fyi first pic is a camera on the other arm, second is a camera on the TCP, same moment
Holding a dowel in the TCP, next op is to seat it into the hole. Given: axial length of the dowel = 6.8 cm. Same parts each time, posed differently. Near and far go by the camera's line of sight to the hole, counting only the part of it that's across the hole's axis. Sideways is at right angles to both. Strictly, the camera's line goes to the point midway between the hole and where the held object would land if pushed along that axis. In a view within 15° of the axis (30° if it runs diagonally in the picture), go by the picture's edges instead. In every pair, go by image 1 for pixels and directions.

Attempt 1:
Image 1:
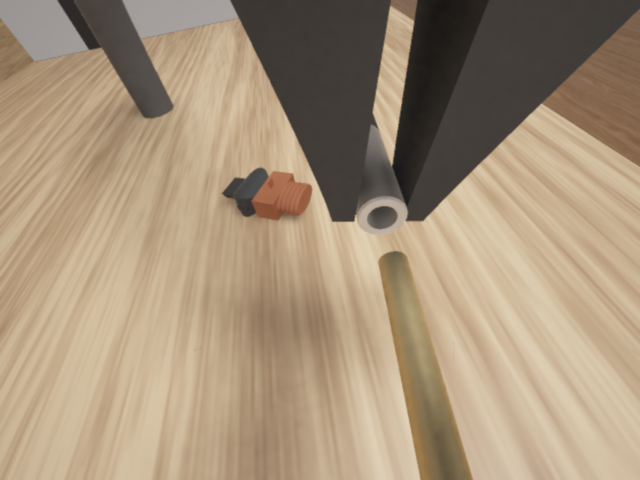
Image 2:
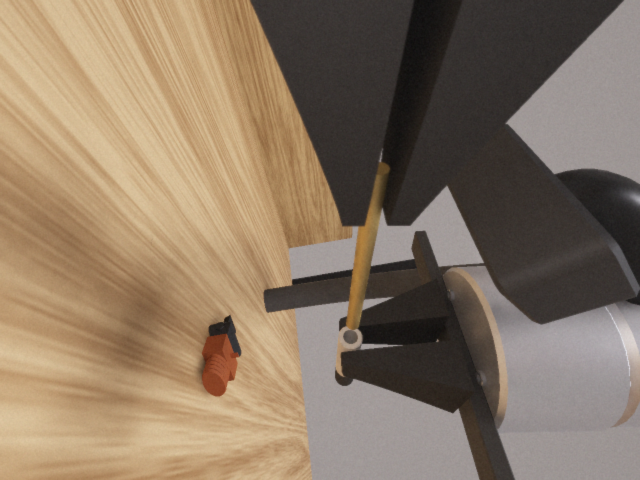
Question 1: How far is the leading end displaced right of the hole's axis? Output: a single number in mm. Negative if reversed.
0

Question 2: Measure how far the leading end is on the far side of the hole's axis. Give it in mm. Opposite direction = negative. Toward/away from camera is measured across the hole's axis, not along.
0

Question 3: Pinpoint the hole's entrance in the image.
[382, 218]

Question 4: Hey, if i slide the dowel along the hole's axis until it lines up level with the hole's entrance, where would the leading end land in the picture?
[382, 218]

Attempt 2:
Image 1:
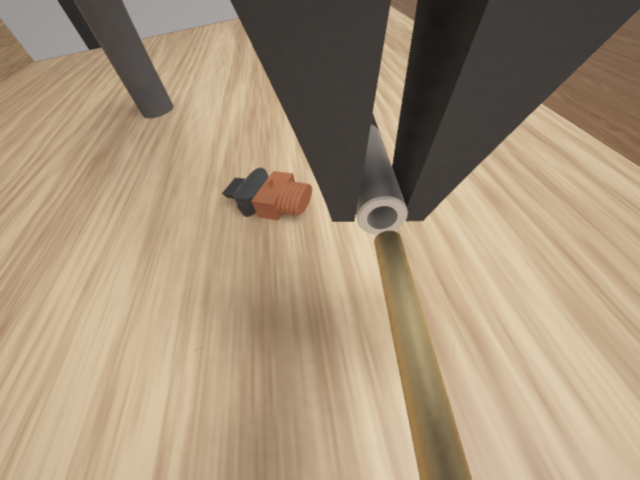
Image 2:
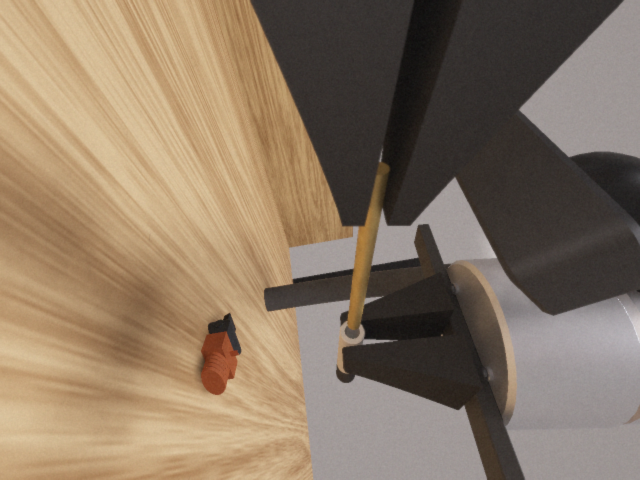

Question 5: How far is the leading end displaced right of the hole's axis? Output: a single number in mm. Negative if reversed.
0

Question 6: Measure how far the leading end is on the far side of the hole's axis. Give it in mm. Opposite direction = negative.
0

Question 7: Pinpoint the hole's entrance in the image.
[382, 218]

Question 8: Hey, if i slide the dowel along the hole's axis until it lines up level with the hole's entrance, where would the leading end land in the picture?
[382, 217]

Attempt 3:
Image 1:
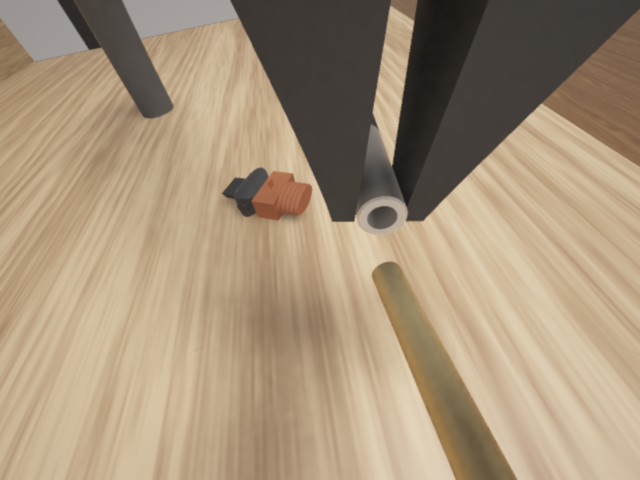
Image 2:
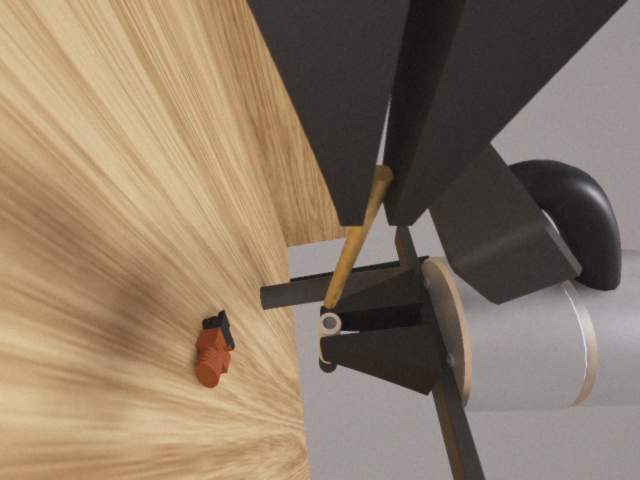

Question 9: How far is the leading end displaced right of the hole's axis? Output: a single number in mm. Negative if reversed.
-1

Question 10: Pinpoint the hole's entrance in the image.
[382, 218]

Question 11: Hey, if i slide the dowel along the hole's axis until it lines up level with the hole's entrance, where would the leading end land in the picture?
[374, 218]

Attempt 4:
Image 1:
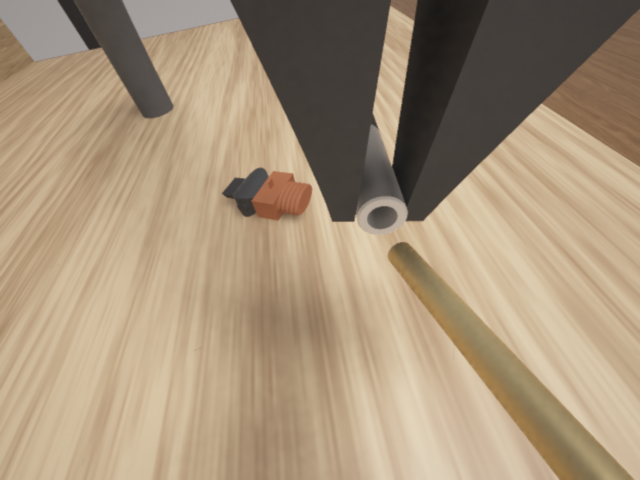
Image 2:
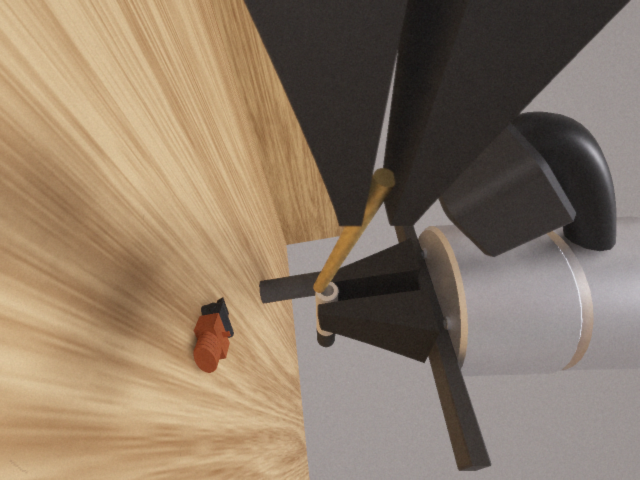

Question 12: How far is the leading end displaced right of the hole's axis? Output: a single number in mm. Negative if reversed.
1

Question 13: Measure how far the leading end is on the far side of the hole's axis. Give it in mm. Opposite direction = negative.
4

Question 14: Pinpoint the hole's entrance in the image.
[382, 218]

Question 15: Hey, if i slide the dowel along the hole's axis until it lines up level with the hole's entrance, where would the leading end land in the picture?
[393, 230]
